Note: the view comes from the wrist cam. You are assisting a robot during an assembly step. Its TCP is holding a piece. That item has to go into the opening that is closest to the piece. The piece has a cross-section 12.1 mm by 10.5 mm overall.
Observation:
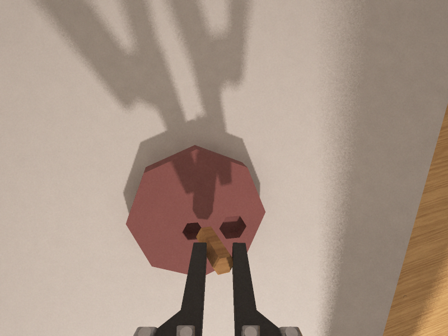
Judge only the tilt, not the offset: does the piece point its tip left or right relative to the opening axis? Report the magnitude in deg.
Left, 10 degrees
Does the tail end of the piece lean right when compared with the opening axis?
Yes
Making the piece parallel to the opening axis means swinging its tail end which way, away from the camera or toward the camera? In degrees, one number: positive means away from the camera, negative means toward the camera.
-3
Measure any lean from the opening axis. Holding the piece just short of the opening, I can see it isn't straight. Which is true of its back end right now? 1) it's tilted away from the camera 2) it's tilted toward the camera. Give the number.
1
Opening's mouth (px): (192, 231)
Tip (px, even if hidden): (205, 234)
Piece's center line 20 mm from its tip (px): (216, 252)
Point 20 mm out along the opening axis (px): (195, 248)
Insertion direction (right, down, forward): [-0.19, -0.26, 0.95]
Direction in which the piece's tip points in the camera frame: [-0.36, -0.27, 0.89]
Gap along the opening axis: 9.2 mm
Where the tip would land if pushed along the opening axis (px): (203, 227)
